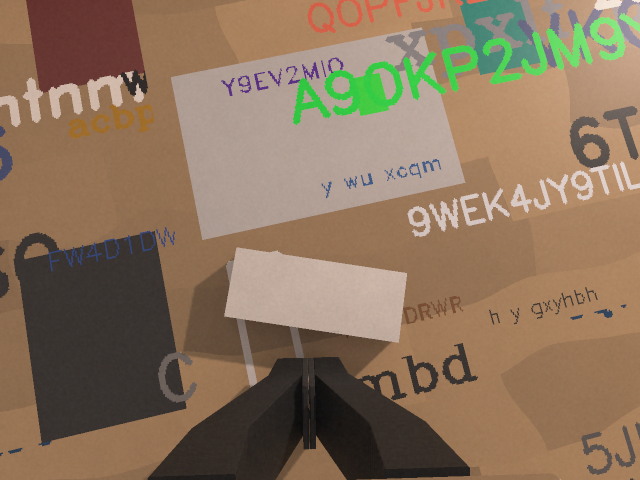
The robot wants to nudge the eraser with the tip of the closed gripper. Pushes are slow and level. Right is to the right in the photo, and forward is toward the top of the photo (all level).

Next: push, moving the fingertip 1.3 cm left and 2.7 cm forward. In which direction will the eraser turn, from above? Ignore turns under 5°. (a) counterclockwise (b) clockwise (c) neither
b
